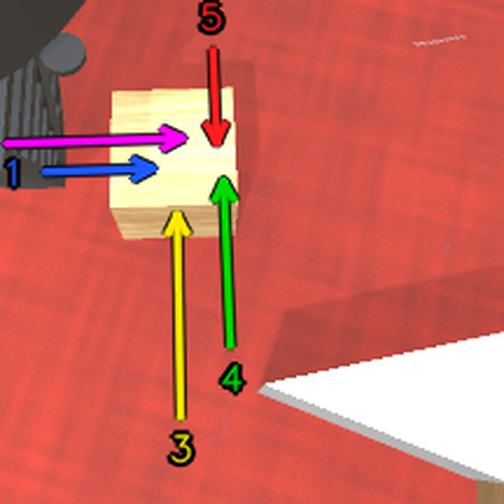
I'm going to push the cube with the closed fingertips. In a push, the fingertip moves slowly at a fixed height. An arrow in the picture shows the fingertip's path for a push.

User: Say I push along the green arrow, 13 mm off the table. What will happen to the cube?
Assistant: It slides, and turns counterclockwise by about 30° (seen from above).

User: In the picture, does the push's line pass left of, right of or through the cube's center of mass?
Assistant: Right of it
